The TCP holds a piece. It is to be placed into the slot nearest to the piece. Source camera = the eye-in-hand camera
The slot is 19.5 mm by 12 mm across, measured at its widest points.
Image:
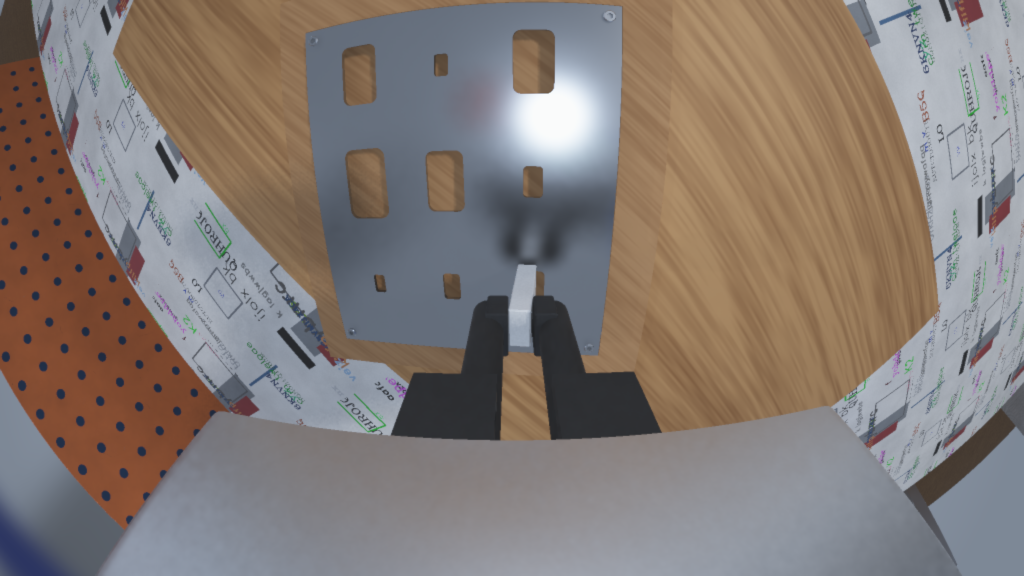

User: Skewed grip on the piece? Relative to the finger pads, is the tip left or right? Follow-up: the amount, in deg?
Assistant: right, 6 degrees
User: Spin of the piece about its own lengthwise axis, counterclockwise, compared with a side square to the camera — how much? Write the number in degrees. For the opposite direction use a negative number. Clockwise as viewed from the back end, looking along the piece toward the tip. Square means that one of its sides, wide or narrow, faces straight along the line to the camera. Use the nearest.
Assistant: 7
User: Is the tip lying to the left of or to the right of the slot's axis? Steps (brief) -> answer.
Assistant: Tip at (526, 280), slot at (531, 290)
Gap along the axis ≈ 3.3 mm
Pushed straight in, it lands at (527, 277)
Its miss has a component of 5.5 px left
Scale that way ≈ 2.15 px/mm
Offset = 5.5 / 2.15 = 2.6 mm
Answer: left
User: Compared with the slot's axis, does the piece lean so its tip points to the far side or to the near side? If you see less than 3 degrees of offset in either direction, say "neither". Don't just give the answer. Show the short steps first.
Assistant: If it were straight, the piece would be seen about 26° from end-on
It's seen about 26° from end-on
Its back end leans 26 - 26 = 0°
Answer: neither
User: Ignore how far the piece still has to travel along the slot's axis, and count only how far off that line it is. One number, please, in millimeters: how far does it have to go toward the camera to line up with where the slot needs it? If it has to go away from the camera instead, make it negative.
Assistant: -6.3 mm
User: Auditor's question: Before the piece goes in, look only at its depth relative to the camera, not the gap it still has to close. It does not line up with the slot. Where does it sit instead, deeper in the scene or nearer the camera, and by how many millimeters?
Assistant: Nearer the camera, 6.3 mm
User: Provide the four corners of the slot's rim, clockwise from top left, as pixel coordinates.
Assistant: (518, 270), (544, 271), (543, 308), (518, 307)
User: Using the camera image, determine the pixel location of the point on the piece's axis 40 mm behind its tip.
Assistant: (519, 327)
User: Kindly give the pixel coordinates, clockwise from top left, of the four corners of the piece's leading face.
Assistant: (519, 265), (535, 265), (534, 294), (519, 294)
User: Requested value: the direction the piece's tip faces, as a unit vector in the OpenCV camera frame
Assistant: [0.10, -0.44, 0.89]
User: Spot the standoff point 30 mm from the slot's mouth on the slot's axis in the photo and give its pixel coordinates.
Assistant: (527, 323)
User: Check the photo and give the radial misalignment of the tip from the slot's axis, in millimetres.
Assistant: 6.8 mm
